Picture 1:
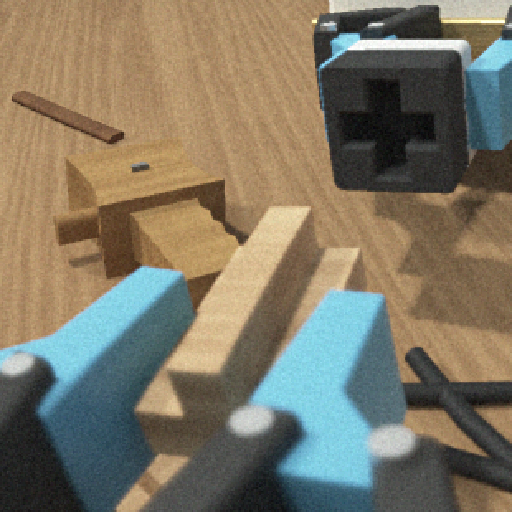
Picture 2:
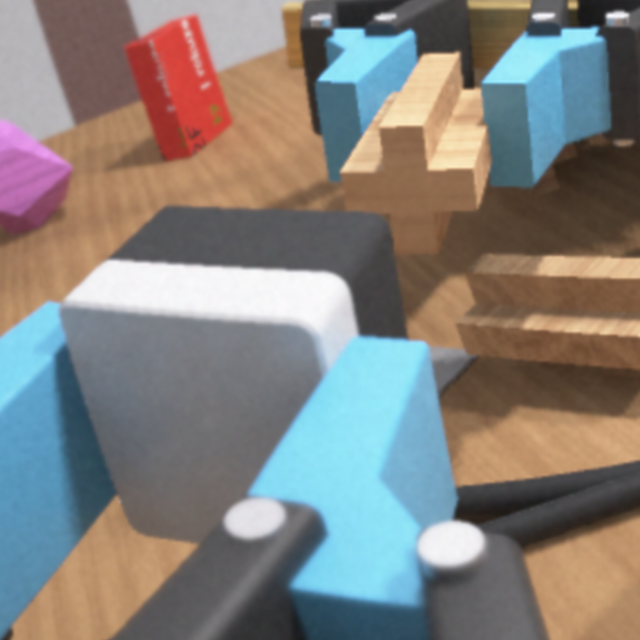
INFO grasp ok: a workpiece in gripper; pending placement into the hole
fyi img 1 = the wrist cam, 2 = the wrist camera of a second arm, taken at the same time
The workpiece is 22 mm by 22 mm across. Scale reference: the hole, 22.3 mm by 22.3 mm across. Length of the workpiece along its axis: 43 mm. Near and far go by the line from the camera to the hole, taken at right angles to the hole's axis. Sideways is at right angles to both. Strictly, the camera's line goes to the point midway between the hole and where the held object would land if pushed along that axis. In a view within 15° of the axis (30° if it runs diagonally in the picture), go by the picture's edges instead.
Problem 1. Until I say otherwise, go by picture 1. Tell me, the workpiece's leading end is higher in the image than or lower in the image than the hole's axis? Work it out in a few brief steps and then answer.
Tip at [302, 266], hole at [386, 131]
Gap along the axis ≈ 51.3 mm
Pushed straight in, it lands at [390, 153]
Its miss has a component of 22.9 px down in the image
Scale that way ≈ 4.27 px/mm
Offset = 22.9 / 4.27 = 5.4 mm
So: Lower
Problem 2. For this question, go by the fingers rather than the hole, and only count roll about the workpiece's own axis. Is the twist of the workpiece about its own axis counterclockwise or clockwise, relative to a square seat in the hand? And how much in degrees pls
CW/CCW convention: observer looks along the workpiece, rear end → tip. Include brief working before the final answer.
Across its tip, its midline runs from [243, 265] to [363, 266]
Square in the fingers, that would run from [243, 265] to [363, 266]
So it's rolled about 0°
So: 0 degrees
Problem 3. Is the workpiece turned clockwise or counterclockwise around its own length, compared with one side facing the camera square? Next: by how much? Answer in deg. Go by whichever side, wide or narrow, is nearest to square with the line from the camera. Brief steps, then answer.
Across its tip, its midline runs from [243, 265] to [363, 266]
Square to the camera, that would run from [246, 232] to [359, 298]
So it's rolled about 35° counterclockwise
So: Counterclockwise, 35 degrees
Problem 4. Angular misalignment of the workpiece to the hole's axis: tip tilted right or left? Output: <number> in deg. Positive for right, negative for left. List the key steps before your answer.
Tip at [302, 266]
30 mm back along its center line: [247, 376]
If it were straight, that would be at [225, 369]
The difference has a component of 20.5 px right
At about 6.13 px/mm, that's 20.5 / 6.13 = 3.3 mm
Its rear end leans asin(3.3 / 30) = 6° that way, so its tip points left
So: -6
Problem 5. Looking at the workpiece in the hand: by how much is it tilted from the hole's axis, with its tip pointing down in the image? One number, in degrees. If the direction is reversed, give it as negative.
-1
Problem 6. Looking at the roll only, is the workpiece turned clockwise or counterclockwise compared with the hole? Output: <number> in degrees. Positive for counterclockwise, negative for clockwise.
0
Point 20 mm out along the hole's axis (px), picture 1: [356, 165]
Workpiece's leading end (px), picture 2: [408, 191]
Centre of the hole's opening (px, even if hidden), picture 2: [290, 323]
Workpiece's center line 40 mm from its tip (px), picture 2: [443, 113]
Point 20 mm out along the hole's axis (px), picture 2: [342, 248]
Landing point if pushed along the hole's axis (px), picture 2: [296, 362]
